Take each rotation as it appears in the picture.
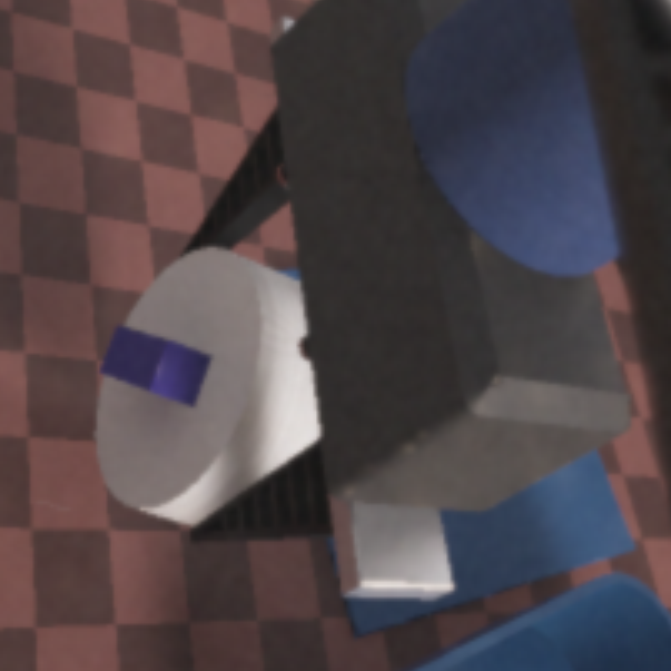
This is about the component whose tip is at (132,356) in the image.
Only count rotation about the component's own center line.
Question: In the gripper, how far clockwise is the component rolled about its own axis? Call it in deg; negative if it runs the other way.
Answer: 31.8
